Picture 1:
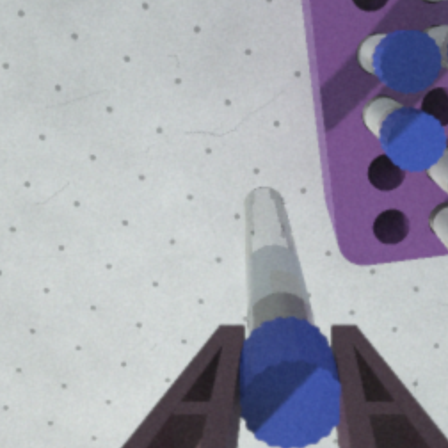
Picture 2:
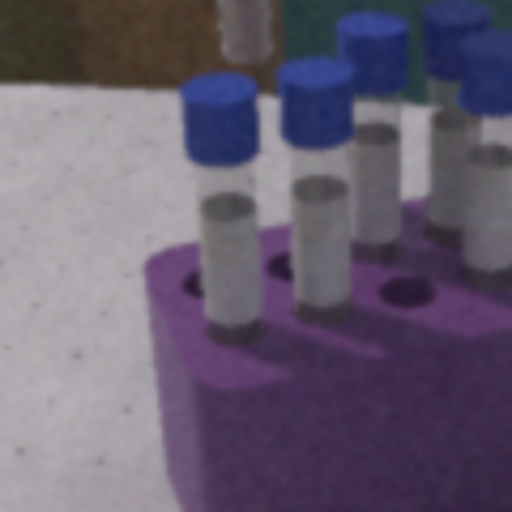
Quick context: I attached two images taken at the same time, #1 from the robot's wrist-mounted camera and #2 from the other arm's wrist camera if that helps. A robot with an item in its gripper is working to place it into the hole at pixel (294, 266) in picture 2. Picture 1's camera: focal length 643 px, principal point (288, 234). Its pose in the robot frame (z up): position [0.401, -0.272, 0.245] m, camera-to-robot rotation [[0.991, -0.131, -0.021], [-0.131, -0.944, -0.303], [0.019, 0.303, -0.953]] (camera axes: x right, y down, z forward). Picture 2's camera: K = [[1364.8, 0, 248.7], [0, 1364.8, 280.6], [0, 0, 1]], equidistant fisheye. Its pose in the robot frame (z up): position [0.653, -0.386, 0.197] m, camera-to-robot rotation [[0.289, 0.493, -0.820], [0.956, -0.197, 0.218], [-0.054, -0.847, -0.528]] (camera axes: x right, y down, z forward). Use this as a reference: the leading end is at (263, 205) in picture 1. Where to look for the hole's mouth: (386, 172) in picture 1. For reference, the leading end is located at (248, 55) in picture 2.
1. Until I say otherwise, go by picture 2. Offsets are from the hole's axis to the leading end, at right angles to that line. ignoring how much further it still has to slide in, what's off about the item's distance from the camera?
it's too far

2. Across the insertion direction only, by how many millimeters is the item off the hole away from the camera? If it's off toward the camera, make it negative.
+36 mm
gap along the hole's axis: 3.1 cm
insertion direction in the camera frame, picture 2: [0.05, 0.85, 0.53]
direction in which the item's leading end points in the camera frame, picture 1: [-0.08, -0.33, 0.94]
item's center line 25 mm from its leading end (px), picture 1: (268, 238)
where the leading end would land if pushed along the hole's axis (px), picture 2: (255, 184)
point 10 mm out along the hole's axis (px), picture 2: (292, 223)
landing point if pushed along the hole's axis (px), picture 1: (265, 178)
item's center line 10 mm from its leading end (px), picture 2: (244, 12)
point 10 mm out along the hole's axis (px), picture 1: (392, 179)
